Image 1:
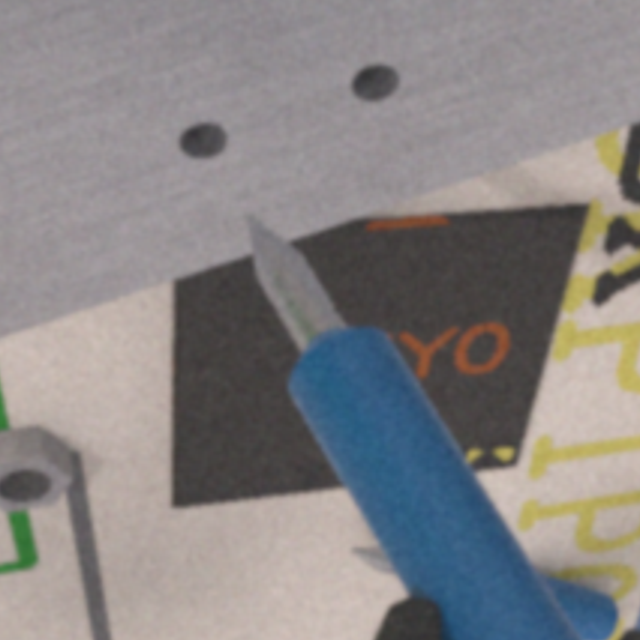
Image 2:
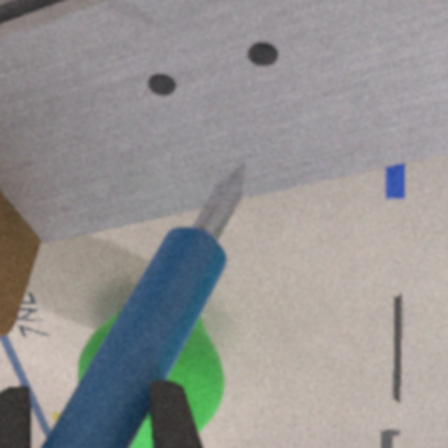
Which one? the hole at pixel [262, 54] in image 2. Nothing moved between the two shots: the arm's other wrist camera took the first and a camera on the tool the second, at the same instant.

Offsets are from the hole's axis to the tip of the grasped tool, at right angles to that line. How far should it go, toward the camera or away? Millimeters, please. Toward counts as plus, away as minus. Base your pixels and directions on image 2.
+6.2 mm

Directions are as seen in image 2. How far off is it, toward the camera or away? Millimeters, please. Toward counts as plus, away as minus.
-6.2 mm

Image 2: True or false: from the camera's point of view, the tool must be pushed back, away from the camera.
False

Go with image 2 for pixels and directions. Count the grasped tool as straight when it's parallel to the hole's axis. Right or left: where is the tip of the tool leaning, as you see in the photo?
right

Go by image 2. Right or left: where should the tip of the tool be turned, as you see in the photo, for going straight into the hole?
left

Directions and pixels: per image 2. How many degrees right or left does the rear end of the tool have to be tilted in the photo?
15° right.
